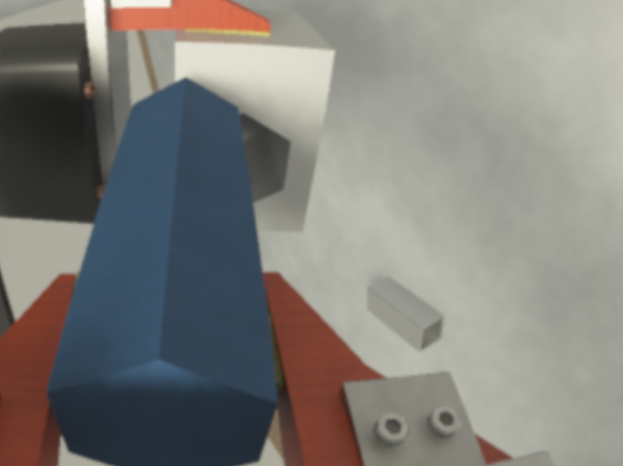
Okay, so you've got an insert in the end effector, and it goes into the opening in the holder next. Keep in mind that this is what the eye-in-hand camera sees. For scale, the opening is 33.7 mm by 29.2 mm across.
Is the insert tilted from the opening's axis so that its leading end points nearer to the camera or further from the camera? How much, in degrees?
1° further
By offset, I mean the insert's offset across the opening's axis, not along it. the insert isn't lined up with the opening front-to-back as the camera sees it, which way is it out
forward, toward the camera
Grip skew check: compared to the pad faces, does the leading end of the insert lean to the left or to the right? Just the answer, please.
right
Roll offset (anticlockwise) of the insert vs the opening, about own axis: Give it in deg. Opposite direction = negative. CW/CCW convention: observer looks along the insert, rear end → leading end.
0
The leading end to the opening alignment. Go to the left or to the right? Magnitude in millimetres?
14.1 mm right
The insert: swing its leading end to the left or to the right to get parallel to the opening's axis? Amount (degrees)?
2° left
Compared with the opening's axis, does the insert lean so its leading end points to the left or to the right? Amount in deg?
2° right
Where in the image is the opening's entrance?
(238, 164)
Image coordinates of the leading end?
(184, 132)
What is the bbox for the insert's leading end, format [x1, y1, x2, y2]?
[133, 80, 237, 179]
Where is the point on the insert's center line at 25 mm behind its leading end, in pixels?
(181, 178)
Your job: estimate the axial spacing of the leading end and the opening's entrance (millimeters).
2.8
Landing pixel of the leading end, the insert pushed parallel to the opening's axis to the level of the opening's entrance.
(184, 127)
